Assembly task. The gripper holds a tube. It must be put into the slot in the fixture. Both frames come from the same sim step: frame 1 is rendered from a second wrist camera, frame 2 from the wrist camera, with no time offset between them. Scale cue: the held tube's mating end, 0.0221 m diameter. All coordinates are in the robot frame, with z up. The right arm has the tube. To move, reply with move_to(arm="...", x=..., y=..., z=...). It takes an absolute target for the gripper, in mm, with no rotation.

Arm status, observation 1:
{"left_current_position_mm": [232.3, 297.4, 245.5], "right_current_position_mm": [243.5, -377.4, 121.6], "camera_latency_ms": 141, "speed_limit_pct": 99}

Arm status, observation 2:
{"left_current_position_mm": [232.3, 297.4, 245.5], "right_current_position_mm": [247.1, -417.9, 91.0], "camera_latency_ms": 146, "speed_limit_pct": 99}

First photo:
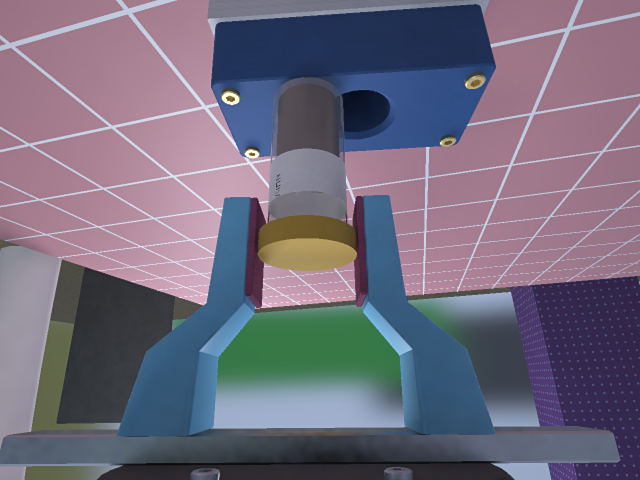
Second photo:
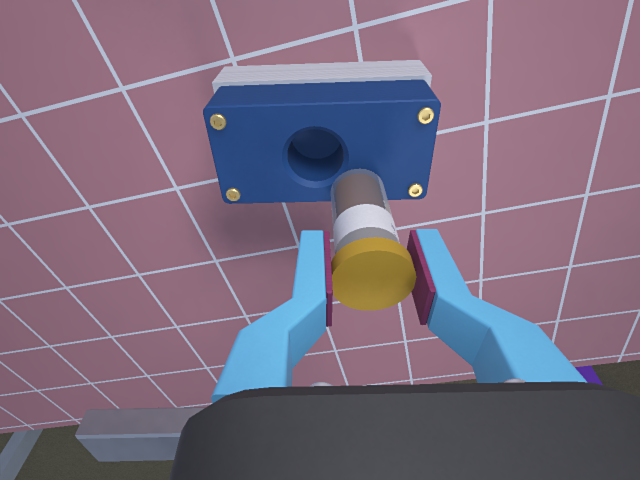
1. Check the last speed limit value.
99%

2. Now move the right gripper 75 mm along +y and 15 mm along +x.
move_to(arm="right", x=262.1, y=-342.9, z=91.0)

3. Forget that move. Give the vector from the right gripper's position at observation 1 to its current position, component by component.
[3.6, -40.5, -30.6]

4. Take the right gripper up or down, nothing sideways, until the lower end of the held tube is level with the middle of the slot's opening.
move_to(arm="right", x=247.1, y=-417.9, z=87.7)
